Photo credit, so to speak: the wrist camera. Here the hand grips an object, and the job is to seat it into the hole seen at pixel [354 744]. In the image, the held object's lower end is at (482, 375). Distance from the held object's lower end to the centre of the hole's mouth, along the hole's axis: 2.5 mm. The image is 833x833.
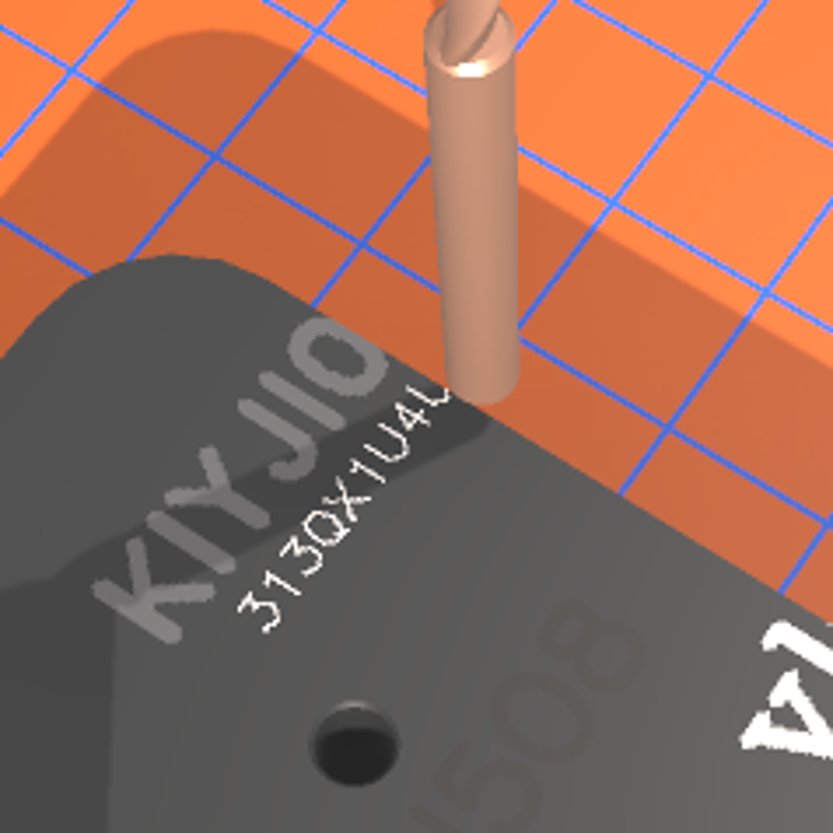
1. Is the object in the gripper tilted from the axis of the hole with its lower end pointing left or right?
Right

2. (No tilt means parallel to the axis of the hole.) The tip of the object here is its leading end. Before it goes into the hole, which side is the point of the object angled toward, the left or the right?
It's angled toward the right.

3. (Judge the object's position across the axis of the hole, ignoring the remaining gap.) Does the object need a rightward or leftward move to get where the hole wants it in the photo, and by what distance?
Leftward, 6.9 mm

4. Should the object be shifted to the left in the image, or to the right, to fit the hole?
It should be shifted to the left.

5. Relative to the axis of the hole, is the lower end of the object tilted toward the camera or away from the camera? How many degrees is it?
0°

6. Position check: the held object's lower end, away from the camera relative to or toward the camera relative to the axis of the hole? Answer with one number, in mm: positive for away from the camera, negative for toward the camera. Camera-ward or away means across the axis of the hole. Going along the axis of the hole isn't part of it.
19.6

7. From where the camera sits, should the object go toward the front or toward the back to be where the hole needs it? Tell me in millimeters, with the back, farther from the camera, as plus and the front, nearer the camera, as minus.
-19.6 mm

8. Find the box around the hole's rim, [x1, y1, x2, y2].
[313, 705, 395, 782]

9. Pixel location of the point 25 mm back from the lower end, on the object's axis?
(471, 93)

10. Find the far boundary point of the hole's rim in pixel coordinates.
(354, 705)

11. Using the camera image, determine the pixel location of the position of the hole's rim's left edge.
(313, 744)

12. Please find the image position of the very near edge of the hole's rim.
(354, 782)

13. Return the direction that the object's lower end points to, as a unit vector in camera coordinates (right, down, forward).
[0.04, 0.33, 0.94]

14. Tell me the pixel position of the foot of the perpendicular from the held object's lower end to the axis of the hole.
(352, 727)

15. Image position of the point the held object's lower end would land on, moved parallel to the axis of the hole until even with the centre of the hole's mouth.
(481, 397)
